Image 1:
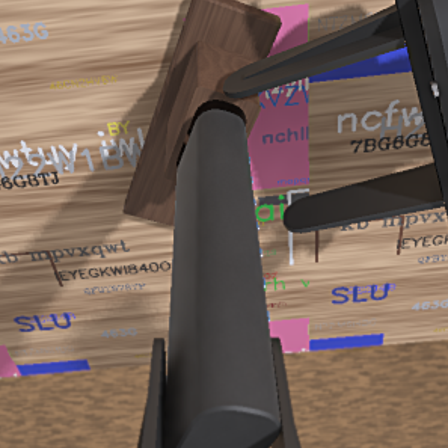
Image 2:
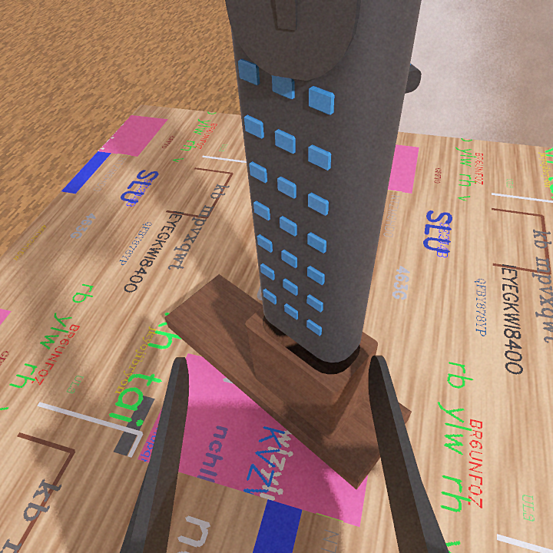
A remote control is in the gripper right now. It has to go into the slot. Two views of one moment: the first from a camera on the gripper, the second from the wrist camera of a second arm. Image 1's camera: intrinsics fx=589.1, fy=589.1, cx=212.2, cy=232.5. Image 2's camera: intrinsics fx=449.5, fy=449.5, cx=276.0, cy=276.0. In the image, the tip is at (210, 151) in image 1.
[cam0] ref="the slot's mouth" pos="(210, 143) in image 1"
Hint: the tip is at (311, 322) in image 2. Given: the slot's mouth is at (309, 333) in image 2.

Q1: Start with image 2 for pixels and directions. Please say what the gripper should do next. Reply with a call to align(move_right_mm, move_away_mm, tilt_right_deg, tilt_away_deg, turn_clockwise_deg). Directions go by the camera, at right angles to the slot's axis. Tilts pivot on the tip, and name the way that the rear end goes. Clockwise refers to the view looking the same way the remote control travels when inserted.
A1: align(-0.4, -0.1, -1, 0, 0)

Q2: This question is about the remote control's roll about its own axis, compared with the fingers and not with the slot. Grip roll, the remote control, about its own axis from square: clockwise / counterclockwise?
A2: Clockwise
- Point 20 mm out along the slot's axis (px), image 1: (211, 173)
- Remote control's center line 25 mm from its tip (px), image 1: (211, 191)
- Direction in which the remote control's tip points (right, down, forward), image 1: [-0.02, -0.64, 0.77]
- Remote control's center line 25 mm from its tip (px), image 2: (312, 276)
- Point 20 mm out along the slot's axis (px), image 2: (309, 299)
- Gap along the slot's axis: 6 mm
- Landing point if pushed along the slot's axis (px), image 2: (310, 333)
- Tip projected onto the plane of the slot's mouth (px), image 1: (210, 142)
